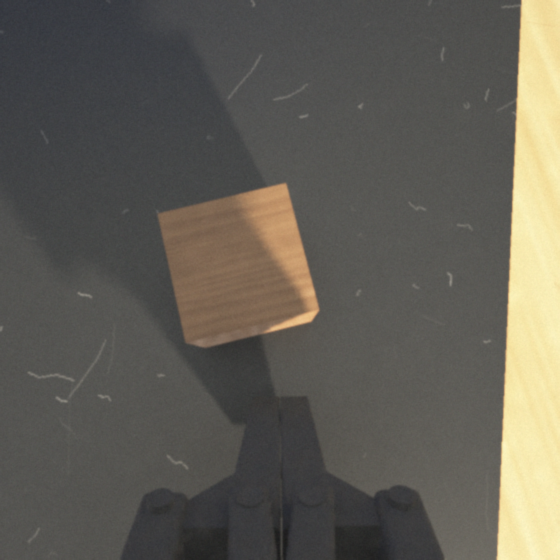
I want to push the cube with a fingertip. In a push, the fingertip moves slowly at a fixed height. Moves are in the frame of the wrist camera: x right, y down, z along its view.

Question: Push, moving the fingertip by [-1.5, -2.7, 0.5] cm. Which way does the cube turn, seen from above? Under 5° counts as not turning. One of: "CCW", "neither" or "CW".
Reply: CW

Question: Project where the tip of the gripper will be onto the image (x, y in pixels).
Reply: [219, 324]

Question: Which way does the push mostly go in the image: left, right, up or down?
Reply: up

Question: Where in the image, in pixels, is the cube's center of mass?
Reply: [241, 272]
